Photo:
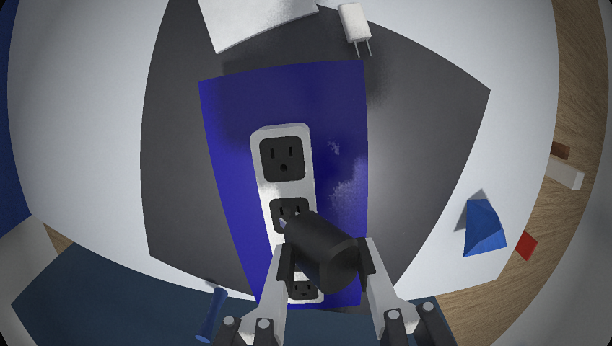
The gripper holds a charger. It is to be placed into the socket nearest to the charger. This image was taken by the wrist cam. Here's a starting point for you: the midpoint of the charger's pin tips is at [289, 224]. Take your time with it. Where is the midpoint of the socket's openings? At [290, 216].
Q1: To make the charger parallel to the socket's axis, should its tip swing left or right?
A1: right

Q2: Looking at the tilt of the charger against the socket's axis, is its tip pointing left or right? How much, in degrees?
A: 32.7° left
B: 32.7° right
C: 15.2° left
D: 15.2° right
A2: A

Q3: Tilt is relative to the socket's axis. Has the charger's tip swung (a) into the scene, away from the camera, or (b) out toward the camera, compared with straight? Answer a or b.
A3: a

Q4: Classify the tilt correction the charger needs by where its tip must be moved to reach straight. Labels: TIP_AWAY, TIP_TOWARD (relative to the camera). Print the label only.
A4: TIP_TOWARD

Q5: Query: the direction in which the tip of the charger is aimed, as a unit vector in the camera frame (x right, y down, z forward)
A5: [-0.54, -0.25, 0.80]

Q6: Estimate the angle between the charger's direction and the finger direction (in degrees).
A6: 33.9

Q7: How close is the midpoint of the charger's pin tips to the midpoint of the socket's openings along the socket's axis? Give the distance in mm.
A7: 11.8 mm
